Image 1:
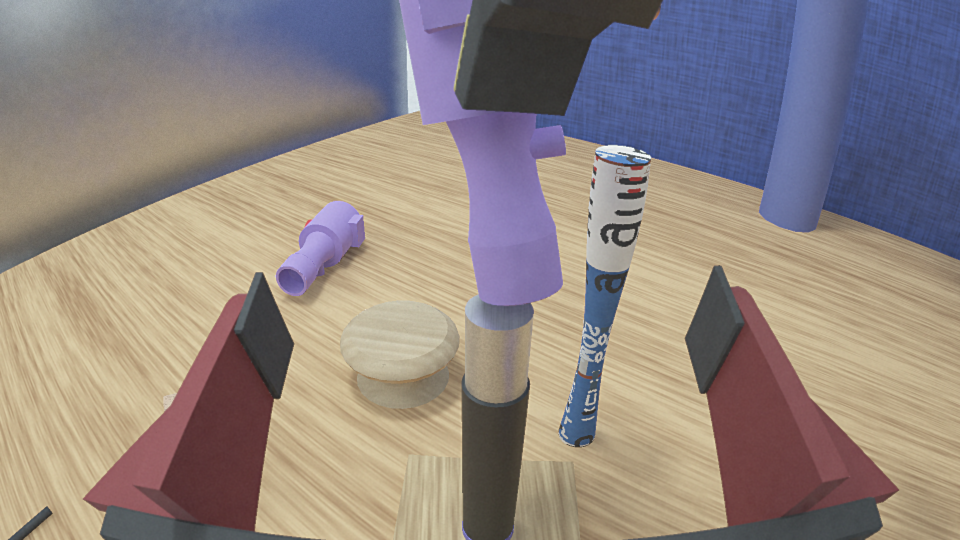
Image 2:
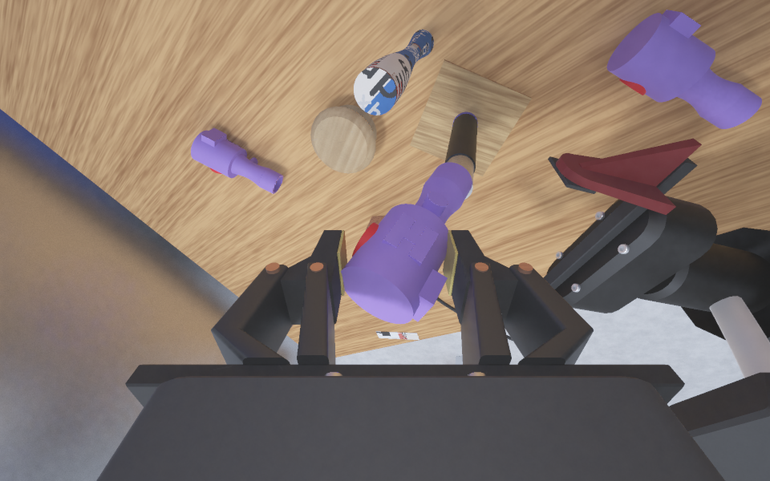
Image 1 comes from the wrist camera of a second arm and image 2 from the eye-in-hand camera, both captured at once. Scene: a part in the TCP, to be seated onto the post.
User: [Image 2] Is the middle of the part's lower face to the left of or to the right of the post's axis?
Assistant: Left
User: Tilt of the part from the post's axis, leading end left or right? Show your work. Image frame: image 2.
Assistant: Leading end at [452, 180]
50 mm back along its center line: [413, 238]
If it were straight, that would be at [443, 235]
The difference has a component of 30.4 px left
At about 2.26 px/mm, that's 30.4 / 2.26 = 13.5 mm
Its back end leans asin(13.5 / 50) = 16° that way, so its leading end points right
Final answer: Right
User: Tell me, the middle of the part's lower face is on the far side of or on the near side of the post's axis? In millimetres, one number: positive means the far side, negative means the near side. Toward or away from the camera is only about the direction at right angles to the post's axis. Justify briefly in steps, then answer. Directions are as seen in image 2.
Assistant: Image 2: leading end at [452, 180], post at [456, 188]
Image 1: leading end at [520, 289], post at [499, 309]
Let g be the gap along the axis, d the offset away from image 2's camera, and s the offset to the right in image 2
s ≈ -2.9 mm
In image 2 it looks -4.2 mm out along the axis: 0.5 g + 0.87 d + 0.01 s = -4.2
In image 1 it looks 5.6 mm out along the axis: 0.82 g - 0.2 d - 0.54 s = 5.6
Solving: g = 3.3 mm, d = -6.7 mm
Final answer: -6.7
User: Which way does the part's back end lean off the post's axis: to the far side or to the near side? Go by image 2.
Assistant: Far side
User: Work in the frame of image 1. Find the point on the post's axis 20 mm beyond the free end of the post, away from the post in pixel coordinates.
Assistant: [502, 240]
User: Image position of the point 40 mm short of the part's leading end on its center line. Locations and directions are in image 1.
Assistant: [495, 135]
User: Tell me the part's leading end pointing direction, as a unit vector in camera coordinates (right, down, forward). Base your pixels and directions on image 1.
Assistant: [0.18, 0.94, 0.30]
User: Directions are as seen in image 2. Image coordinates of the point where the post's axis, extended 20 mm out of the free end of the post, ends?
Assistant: [454, 207]
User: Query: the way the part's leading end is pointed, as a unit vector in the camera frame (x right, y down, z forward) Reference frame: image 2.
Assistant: [0.49, -0.65, 0.58]
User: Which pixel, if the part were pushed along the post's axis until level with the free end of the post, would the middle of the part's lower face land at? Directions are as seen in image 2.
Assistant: [453, 177]
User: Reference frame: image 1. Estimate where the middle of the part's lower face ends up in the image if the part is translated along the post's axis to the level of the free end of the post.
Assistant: [520, 299]
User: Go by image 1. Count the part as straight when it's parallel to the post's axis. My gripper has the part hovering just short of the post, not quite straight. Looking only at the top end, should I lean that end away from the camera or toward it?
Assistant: Toward the camera.
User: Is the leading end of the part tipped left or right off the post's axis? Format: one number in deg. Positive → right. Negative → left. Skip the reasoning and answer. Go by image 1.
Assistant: 12
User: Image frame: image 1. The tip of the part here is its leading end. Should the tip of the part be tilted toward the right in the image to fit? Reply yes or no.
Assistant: no
